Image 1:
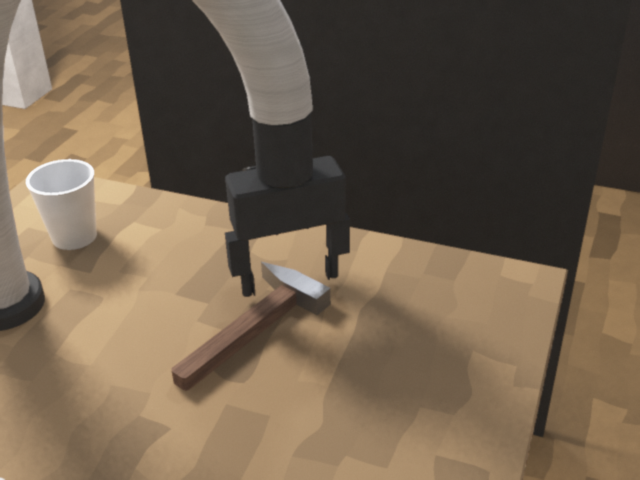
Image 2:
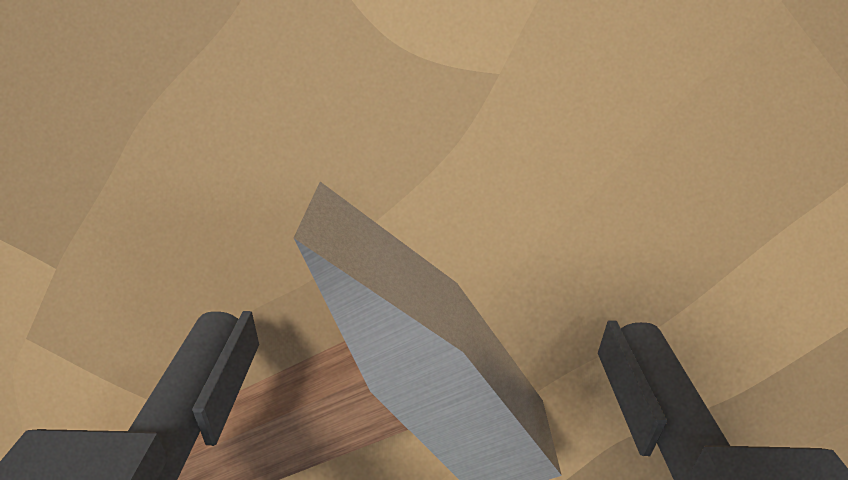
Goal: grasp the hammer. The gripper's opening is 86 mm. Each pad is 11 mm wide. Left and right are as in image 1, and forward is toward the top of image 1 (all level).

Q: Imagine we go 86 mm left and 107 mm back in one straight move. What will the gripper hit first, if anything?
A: The hammer
